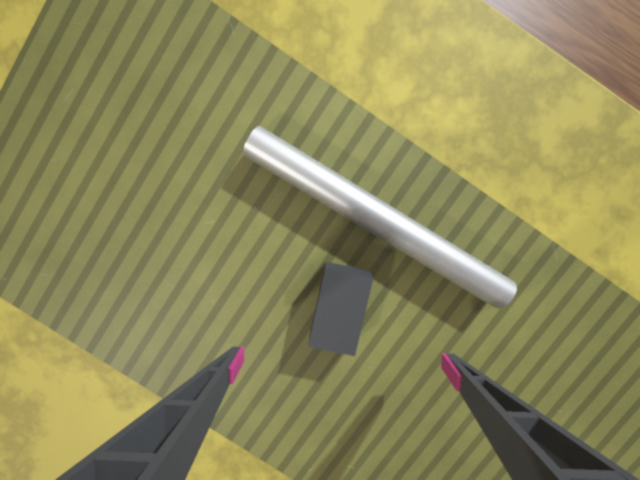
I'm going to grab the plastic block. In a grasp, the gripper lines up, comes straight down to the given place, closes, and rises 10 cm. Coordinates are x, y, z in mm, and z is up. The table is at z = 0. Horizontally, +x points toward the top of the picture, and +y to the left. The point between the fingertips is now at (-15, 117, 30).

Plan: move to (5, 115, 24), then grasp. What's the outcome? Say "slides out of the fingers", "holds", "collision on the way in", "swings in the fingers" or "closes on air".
closes on air
